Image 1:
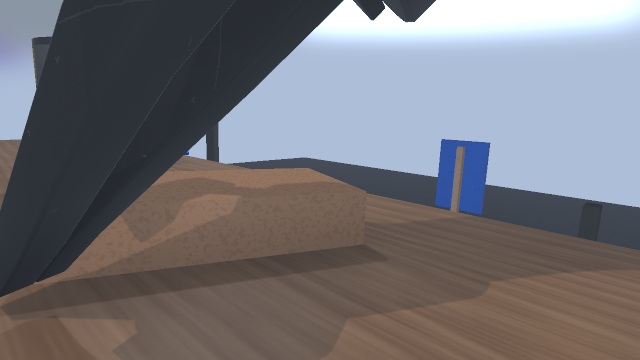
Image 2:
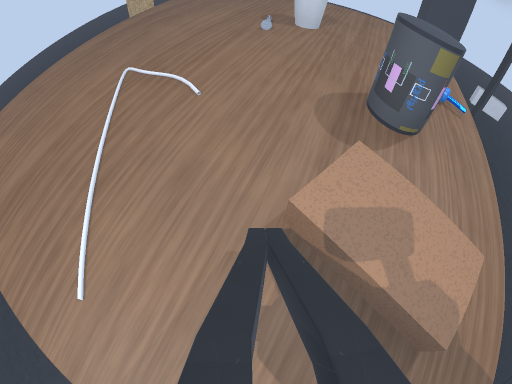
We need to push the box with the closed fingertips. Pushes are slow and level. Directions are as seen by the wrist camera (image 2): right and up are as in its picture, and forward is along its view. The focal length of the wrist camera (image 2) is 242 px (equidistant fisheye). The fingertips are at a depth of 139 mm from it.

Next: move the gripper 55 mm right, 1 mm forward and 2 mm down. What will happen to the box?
It slides, and turns clockwise by about 15° (seen from above).

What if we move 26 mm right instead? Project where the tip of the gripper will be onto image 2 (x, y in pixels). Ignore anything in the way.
[309, 236]
